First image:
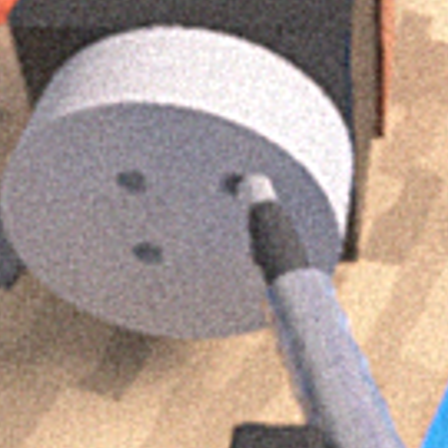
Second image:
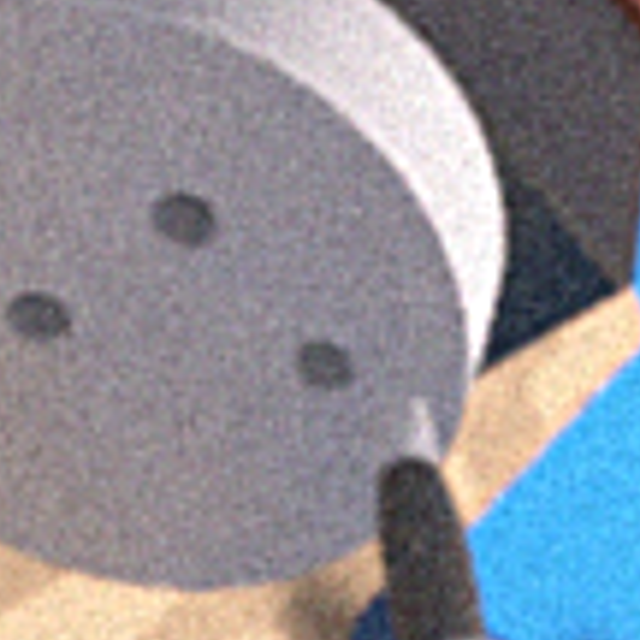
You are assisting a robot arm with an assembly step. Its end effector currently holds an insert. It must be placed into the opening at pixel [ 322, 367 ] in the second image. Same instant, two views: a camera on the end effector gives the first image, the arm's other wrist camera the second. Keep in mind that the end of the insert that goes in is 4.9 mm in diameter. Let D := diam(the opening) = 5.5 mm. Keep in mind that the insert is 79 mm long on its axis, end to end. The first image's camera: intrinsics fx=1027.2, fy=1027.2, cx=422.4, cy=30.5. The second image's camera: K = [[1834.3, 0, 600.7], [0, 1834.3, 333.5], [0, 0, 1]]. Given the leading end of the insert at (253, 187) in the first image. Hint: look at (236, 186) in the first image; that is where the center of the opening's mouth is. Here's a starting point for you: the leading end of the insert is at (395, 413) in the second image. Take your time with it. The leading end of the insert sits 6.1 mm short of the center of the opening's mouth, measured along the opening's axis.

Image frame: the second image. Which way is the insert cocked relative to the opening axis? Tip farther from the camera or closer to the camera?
Closer
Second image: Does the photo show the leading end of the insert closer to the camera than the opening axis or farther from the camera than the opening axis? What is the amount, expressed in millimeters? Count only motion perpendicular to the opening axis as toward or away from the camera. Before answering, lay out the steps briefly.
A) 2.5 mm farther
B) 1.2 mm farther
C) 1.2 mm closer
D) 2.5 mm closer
The second image: tip at (395, 413), opening at (322, 367)
The first image: tip at (253, 187), opening at (236, 186)
Let g be the gap along the axis, d the offset away from the second image's camera, and s the offset to the right in the second image
s ≈ 6.9 mm
In the second image it looks 1.4 mm out along the axis: 0.6 g + 0.8 d - 0.03 s = 1.4
In the first image it looks 2.6 mm across the axis (right is positive): 0.76 d + 0.65 s = 2.6
Solving: g = 6.0 mm, d = -2.5 mm
=> D
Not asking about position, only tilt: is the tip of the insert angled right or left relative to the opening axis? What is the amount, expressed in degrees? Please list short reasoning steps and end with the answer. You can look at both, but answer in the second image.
Tip at (395, 413)
10 mm back along its center line: (416, 511)
If it were straight, that would be at (372, 488)
The difference has a component of 49.5 px right
At about 12.92 px/mm, that's 49.5 / 12.92 = 3.8 mm
Its tail end leans asin(3.8 / 10) = 22° that way, so its tip points left
=> 22 degrees left
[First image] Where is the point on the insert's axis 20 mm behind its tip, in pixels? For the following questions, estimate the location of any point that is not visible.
(287, 272)
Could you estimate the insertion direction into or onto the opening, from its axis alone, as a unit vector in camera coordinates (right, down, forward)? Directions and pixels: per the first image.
[0.04, -0.59, 0.81]
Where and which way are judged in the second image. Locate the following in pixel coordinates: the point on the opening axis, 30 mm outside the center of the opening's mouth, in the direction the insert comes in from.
(233, 605)
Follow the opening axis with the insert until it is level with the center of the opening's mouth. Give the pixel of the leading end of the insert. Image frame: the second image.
(408, 371)
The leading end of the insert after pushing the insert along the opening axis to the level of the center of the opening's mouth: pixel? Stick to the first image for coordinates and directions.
(259, 160)
